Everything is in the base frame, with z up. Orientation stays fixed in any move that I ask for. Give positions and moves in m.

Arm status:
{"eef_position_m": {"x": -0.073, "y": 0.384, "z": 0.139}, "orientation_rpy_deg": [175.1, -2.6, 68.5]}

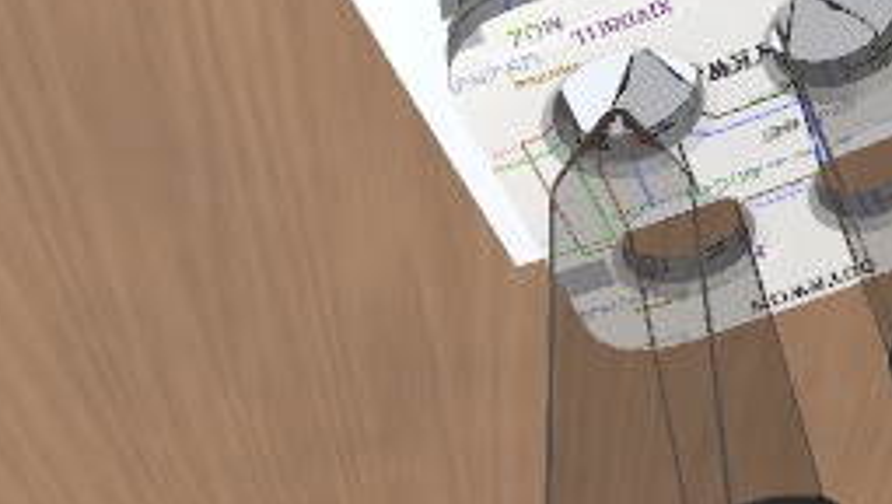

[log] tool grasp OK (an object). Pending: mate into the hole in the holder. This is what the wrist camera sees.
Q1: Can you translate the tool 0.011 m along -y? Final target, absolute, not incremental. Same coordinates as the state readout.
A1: {"x": -0.073, "y": 0.373, "z": 0.139}

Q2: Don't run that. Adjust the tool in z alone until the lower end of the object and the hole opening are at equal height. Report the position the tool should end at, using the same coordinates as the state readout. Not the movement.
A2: {"x": -0.073, "y": 0.384, "z": 0.138}
